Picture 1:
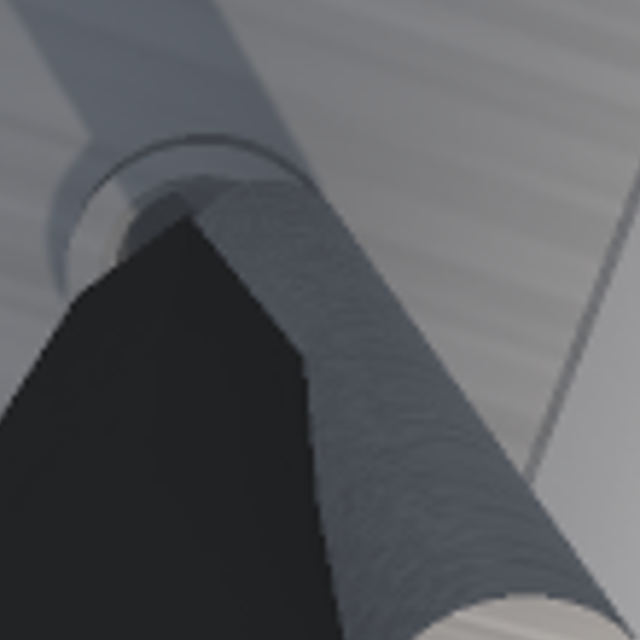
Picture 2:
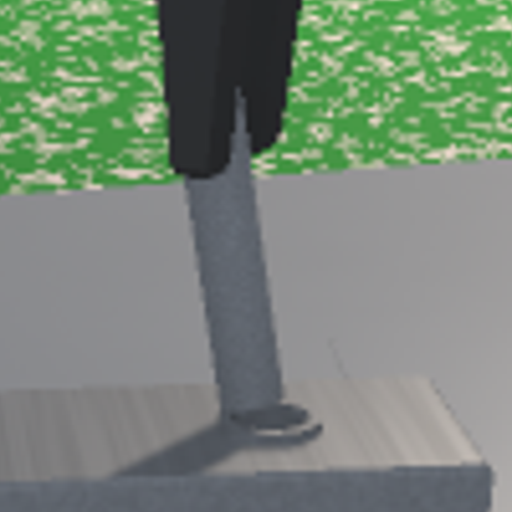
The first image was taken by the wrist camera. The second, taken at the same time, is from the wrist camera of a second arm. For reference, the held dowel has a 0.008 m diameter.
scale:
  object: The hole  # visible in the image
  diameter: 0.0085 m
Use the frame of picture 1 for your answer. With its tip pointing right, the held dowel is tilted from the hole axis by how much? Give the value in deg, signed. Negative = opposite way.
-8
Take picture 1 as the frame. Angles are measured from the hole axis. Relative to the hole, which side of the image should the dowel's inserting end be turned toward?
Right
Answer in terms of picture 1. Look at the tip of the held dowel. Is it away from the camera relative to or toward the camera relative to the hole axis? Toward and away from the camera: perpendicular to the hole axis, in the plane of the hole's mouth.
toward
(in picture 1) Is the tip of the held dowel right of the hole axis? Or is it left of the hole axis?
right
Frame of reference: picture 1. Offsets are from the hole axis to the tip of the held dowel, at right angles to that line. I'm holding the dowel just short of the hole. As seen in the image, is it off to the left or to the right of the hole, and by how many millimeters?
To the right, 2.7 mm
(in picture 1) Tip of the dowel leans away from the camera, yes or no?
Yes
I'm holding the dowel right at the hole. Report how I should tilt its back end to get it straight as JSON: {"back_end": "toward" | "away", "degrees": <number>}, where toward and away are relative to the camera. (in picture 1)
{"back_end": "away", "degrees": 9}
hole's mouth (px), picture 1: [204, 277]
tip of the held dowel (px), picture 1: [267, 266]
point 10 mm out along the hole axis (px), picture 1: [184, 361]
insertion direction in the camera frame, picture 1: [-0.02, -0.16, 0.99]
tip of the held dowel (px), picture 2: [252, 401]
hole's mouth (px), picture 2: [269, 416]
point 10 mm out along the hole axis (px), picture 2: [274, 333]
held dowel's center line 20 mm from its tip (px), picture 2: [226, 233]
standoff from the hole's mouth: 0.0010 m
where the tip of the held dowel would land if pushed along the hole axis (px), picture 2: [251, 409]
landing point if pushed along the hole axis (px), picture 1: [268, 258]
